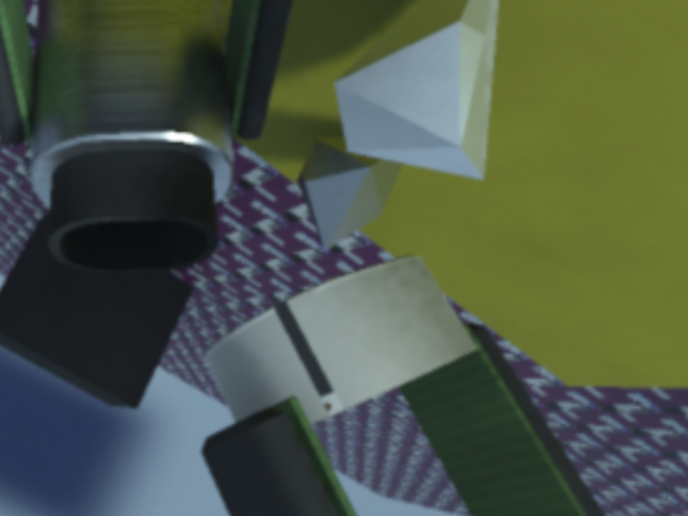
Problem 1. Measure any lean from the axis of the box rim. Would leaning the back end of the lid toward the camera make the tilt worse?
No
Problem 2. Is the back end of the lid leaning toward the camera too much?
No
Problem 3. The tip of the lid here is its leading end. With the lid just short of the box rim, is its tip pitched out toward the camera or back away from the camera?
Out toward the camera
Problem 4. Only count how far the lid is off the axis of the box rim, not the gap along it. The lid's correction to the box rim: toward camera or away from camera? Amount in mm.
Away from camera, 6.5 mm.
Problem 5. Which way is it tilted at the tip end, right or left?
left
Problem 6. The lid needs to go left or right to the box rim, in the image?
Left
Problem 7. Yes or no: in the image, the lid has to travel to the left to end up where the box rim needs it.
Yes
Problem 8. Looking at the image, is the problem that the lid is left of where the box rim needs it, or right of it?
It's right of it.
